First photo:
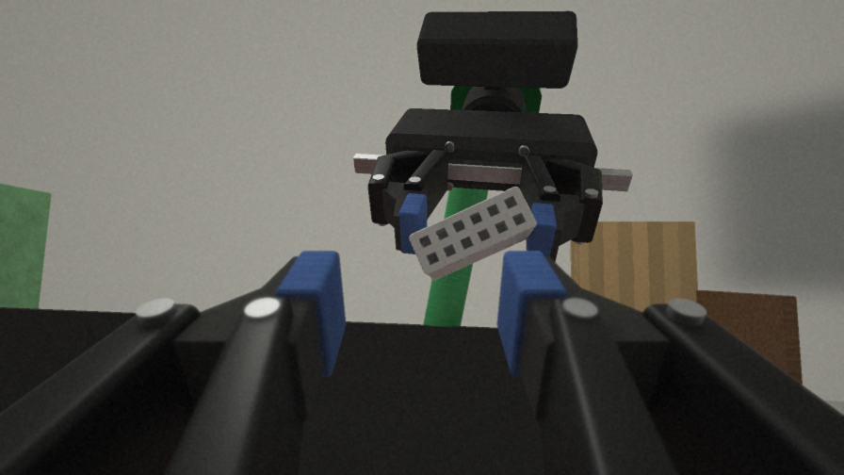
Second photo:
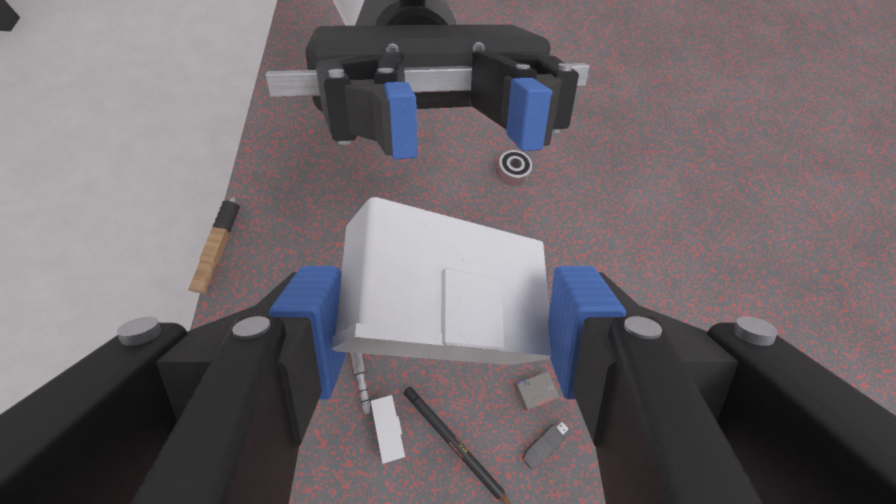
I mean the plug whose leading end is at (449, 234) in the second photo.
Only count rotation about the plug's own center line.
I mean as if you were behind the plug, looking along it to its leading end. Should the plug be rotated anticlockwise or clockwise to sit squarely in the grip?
anticlockwise
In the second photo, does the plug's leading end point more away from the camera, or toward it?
away
